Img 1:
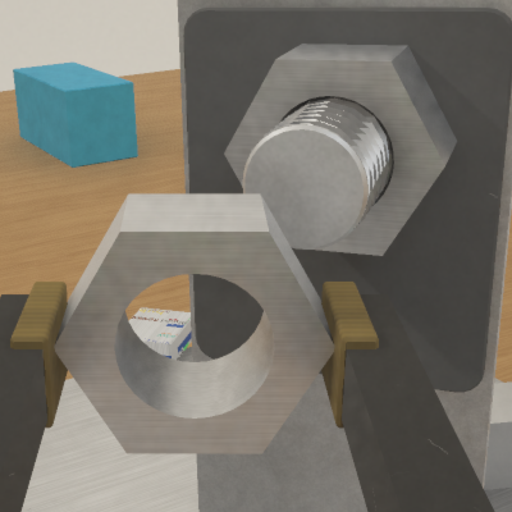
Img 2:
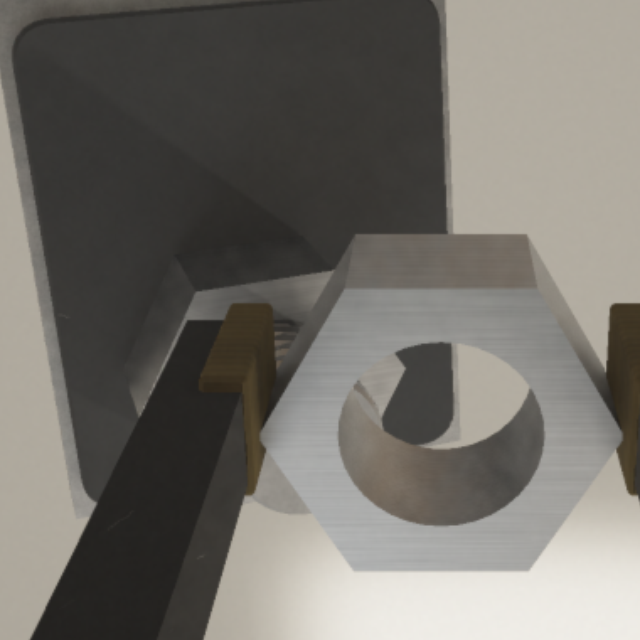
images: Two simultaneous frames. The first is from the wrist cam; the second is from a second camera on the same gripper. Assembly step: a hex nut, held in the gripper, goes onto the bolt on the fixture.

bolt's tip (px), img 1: (302,189)
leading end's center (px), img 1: (194,298)
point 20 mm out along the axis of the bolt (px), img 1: (264,232)
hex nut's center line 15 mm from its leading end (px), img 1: (194,341)
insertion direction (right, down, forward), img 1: [0.35, -0.38, 0.85]
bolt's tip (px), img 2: (310,447)
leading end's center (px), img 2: (441,367)
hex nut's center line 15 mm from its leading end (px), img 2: (441,428)
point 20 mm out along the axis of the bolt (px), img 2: (358,524)
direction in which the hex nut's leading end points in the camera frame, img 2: [0.00, -0.39, 0.92]
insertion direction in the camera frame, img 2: [-0.35, -0.34, 0.87]
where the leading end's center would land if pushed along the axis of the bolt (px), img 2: (403,328)
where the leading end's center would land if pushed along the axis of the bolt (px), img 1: (223,267)
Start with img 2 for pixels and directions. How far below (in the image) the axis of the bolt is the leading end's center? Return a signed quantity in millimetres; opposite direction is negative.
-14.1
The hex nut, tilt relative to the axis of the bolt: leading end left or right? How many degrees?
right, 20 degrees
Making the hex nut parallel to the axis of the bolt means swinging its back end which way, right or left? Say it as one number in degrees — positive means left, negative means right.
-20
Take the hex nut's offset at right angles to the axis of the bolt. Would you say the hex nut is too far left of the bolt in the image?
No
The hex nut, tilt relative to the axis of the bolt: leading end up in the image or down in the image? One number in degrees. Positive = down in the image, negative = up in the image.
-1
